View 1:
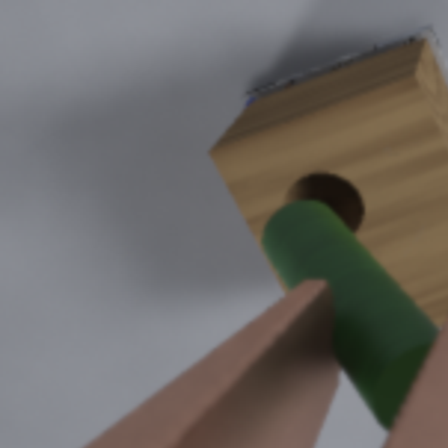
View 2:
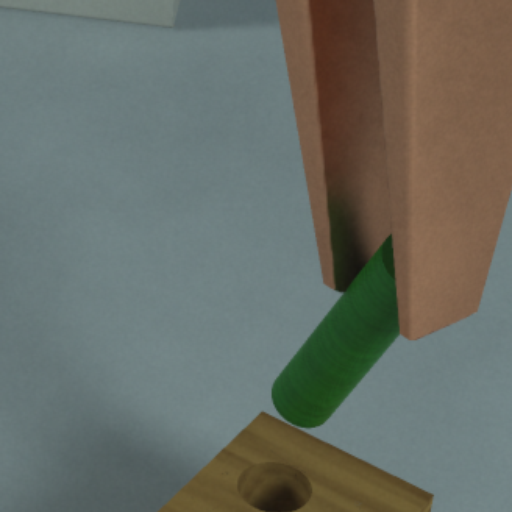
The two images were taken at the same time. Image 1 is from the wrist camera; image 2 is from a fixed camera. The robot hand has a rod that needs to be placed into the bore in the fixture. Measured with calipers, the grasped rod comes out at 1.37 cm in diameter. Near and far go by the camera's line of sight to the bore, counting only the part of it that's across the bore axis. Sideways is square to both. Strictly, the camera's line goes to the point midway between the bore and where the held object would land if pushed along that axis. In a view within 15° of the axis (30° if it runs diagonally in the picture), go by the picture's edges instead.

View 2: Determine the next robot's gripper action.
Tilt the rod's rear end 17° to the left and 19° further from the camera, pivoting on its tip. Shift the rod 3.1 mm to the left and 2.9 mm nearer to the camera. Then guide it straight in.
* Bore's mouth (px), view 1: (324, 209)
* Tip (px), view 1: (301, 235)
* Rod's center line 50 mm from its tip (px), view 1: (399, 360)
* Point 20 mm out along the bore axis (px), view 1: (306, 250)
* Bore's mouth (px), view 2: (274, 487)
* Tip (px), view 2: (302, 398)
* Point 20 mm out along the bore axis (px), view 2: (284, 416)
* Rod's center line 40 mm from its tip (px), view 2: (376, 307)
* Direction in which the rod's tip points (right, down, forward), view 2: [-0.27, 0.45, 0.85]
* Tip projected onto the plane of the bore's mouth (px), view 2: (290, 480)
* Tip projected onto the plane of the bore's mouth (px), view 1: (322, 189)

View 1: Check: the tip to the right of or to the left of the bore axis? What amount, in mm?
Left, 1.8 mm

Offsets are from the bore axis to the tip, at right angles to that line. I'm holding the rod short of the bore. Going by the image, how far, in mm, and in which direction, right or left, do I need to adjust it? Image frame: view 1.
1.8 mm, right

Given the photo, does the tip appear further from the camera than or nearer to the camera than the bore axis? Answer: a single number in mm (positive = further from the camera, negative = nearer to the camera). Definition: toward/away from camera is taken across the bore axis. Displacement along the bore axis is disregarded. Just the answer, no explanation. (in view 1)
-3.9

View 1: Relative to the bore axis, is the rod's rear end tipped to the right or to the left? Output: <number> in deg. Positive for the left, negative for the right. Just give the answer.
-22

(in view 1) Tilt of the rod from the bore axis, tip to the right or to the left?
Left
